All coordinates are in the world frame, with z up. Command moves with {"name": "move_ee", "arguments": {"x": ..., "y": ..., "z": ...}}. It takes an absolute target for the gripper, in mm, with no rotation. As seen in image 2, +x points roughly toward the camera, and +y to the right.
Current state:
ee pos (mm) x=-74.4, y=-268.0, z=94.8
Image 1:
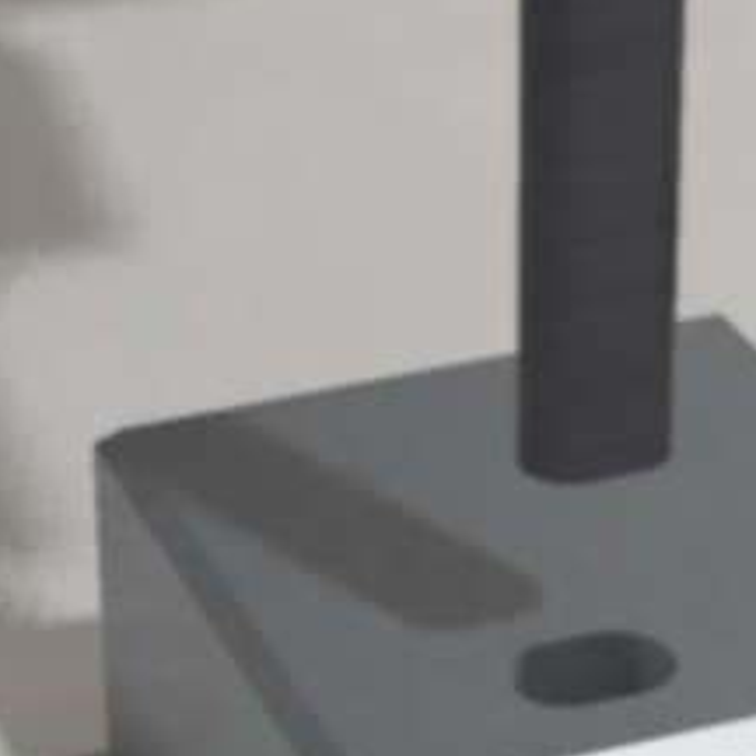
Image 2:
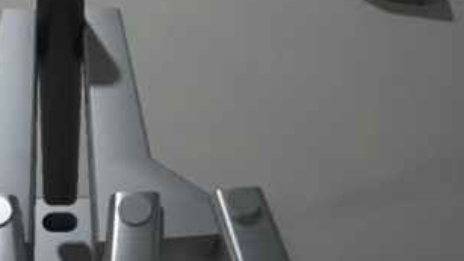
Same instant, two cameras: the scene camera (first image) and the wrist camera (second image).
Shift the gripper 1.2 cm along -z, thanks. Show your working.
Now at x=-74.4, y=-268.0, z=94.8
Move by x=0.0, y=0.0, z=-12.0
x: -74.4 + 0.0 = -74.4
y: -268.0 + 0.0 = -268.0
z: 94.8 - 12.0 = 82.8
Answer: {"name": "move_ee", "arguments": {"x": -74.4, "y": -268.0, "z": 82.8}}
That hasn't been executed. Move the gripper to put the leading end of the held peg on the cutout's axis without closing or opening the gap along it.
{"name": "move_ee", "arguments": {"x": -74.4, "y": -268.0, "z": 94.8}}
